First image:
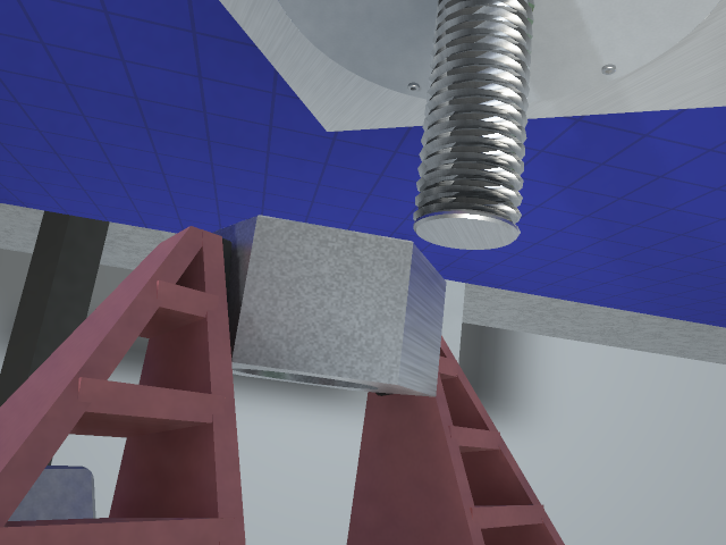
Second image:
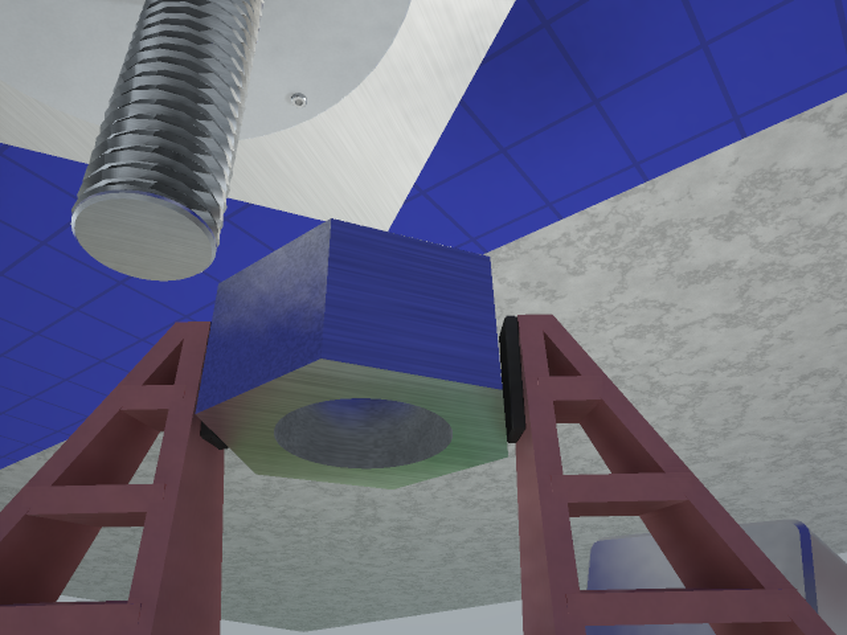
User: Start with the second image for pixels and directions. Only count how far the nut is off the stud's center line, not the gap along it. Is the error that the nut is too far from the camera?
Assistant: No
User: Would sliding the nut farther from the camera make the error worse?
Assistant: No
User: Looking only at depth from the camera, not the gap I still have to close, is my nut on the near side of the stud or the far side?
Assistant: It's on the near side.
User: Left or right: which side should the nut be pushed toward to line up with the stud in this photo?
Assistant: left
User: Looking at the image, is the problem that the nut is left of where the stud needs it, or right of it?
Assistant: It's right of it.
